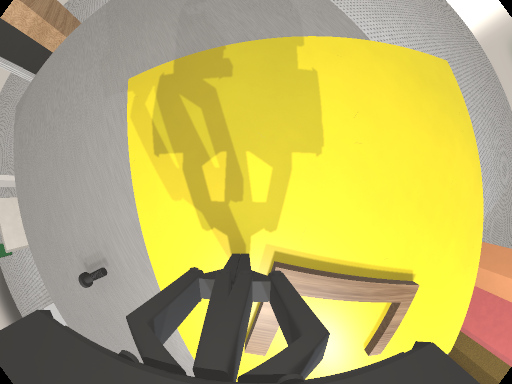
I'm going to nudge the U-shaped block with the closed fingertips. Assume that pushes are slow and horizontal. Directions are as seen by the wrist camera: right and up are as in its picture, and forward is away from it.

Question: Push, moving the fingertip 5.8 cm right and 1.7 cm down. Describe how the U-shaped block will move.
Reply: It slides, and turns clockwise by about 5° (seen from above).

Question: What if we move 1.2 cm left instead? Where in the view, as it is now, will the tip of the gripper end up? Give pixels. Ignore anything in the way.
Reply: (222, 260)

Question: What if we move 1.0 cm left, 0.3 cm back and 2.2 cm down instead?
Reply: (226, 291)

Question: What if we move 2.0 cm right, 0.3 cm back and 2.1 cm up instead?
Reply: (271, 232)
